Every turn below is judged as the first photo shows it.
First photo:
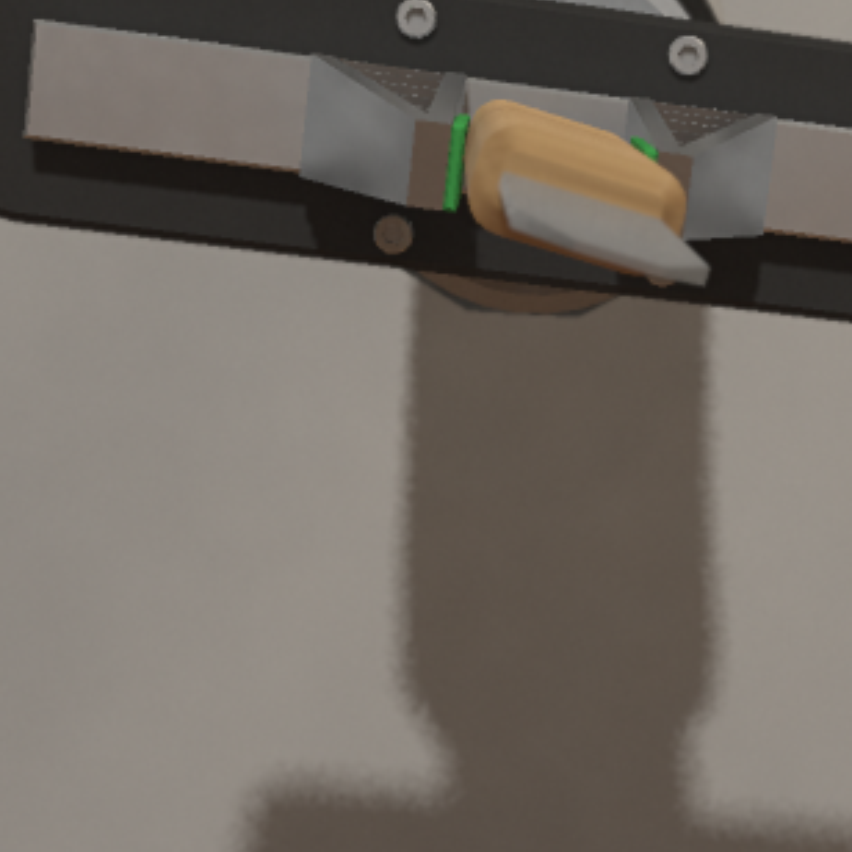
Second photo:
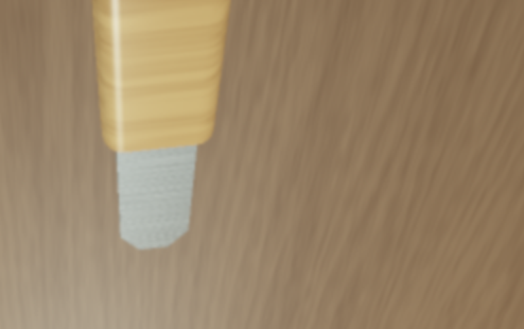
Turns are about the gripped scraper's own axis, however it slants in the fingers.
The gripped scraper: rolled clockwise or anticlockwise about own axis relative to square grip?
clockwise

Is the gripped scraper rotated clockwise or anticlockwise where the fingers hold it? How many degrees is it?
clockwise, 10°
